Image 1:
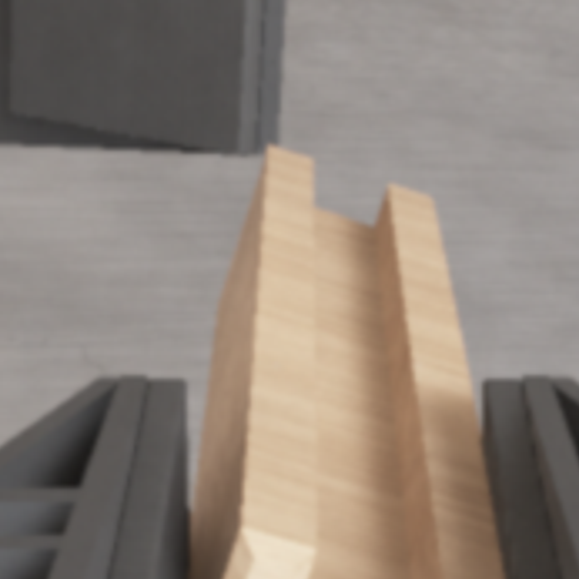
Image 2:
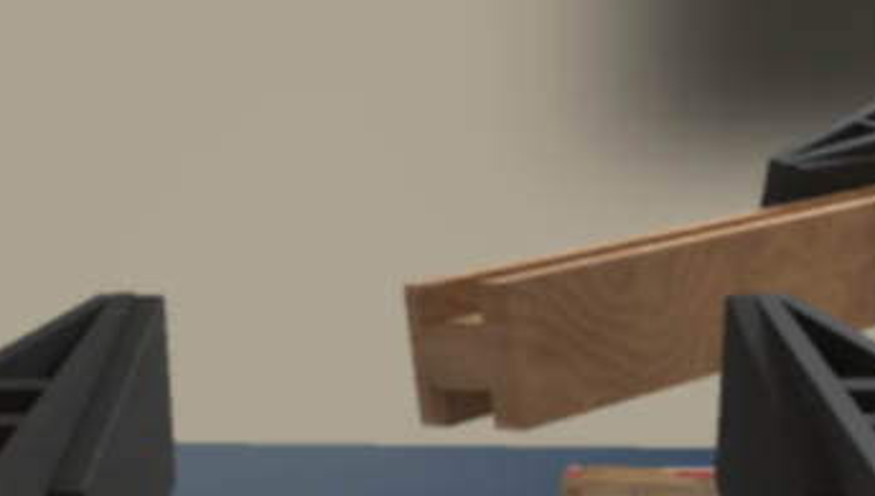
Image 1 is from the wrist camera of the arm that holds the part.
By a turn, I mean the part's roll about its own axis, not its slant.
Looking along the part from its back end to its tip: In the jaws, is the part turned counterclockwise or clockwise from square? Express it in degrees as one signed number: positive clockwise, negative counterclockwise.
18
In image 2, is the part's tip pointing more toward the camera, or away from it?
toward
